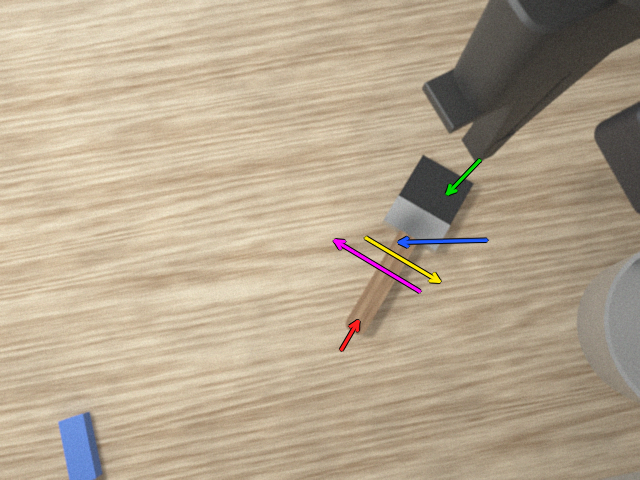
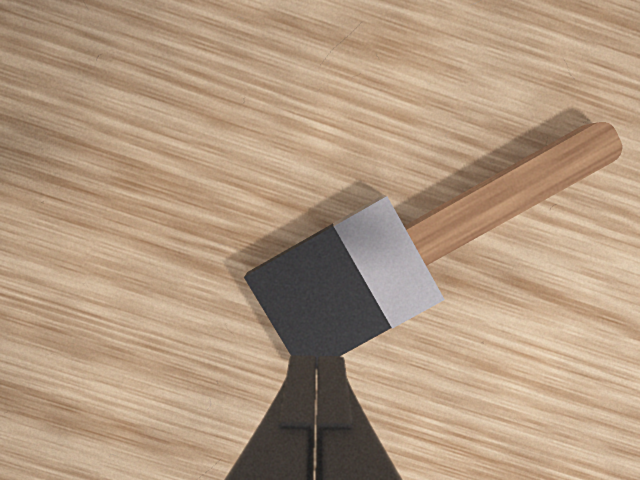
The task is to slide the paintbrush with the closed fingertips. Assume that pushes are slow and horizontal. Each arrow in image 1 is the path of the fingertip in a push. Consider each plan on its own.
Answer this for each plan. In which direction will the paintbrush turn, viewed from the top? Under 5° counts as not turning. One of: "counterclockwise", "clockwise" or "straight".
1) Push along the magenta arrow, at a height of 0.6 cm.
clockwise
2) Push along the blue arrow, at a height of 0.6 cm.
clockwise
